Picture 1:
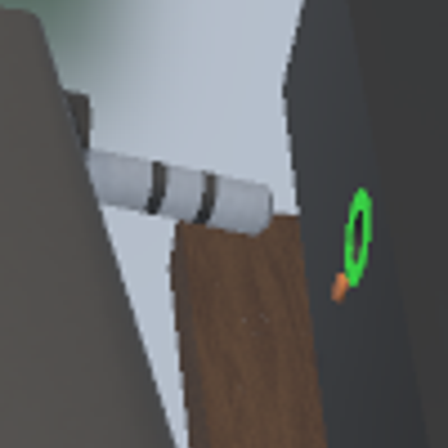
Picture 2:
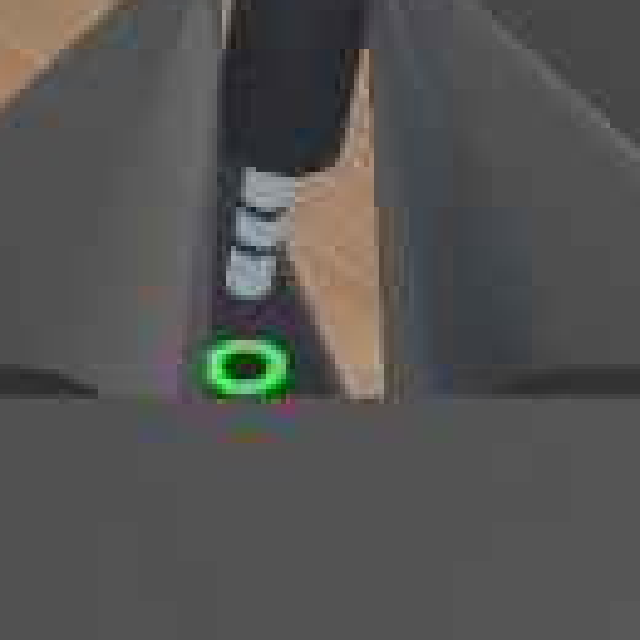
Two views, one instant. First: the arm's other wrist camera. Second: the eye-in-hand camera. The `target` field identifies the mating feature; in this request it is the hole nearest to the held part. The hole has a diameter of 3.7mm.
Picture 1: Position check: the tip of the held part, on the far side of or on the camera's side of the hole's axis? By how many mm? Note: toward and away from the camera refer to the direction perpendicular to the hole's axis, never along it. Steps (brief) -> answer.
Picture 1: tip at (267, 211), hole at (357, 237)
Picture 2: tip at (246, 289), hole at (245, 366)
Let g be the gap along the axis, d the offset away from picture 1's camera, and s the offset downward in picture 1
s ≈ -1.1 mm
In picture 1 it looks 6.3 mm out along the axis: 0.98 g + 0.22 d = 6.3
In picture 2 it looks 0.2 mm across the axis (right is positive): -0.79 d - 0.62 s = 0.2
Solving: g = 6.3 mm, d = 0.6 mm
Answer: far side, 0.6 mm
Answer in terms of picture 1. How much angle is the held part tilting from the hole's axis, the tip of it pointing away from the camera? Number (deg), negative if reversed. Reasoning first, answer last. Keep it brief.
If it were straight, the held part would be seen about 80° from end-on
It's seen about 72° from end-on
Its back end leans 80 - 72 = 8° towards the camera, so its tip points away from the camera
Answer: 8
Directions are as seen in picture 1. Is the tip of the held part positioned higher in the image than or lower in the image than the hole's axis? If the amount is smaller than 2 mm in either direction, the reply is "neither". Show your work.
Tip at (267, 211), hole at (357, 237)
Gap along the axis ≈ 6.3 mm
Pushed straight in, it lands at (357, 220)
Its miss has a component of 16.8 px up in the image
Scale that way ≈ 14.71 px/mm
Offset = 16.8 / 14.71 = 1.1 mm
Answer: neither
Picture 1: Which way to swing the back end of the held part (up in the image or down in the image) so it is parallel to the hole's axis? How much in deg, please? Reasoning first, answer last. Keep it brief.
Tip at (267, 211)
10 mm back along its center line: (126, 182)
If it were straight, that would be at (121, 196)
The difference has a component of 14.0 px up in the image
At about 14.95 px/mm, that's 14.0 / 14.95 = 0.9 mm
Its back end leans asin(0.9 / 10) = 5° that way, so its tip points down in the image
Answer: down, 5°
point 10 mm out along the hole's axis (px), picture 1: (212, 222)
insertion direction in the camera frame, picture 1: [0.99, 0.10, 0.10]
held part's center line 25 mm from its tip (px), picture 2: (300, 11)
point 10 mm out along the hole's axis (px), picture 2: (244, 258)
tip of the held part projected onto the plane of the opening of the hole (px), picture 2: (247, 355)
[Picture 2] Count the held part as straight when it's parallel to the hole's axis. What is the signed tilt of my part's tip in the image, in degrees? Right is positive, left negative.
-10°
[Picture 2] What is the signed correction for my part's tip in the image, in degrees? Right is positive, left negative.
10°
